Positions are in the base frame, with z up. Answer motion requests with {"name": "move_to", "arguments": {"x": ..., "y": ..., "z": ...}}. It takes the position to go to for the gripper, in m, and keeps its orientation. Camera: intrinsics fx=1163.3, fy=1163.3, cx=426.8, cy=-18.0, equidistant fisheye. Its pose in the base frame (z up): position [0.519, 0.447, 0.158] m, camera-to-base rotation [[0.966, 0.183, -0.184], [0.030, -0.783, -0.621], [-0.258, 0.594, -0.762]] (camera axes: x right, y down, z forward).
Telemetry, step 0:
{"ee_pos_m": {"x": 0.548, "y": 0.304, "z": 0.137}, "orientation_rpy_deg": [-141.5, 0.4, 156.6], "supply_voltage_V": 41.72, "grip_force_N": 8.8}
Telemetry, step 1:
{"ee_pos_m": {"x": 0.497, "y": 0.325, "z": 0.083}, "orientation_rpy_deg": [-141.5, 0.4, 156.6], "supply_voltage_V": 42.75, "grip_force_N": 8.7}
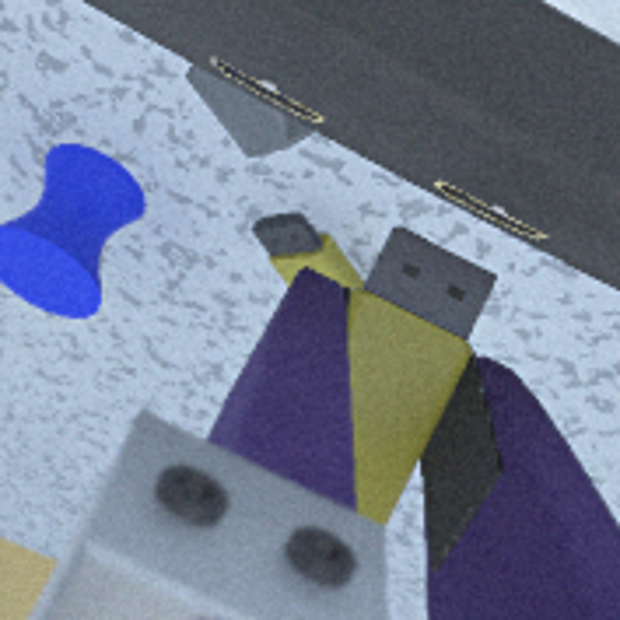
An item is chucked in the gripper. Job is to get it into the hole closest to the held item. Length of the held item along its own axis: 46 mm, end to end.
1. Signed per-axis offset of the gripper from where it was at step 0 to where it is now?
{"x": -0.051, "y": 0.021, "z": -0.054}
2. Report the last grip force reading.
8.7 N
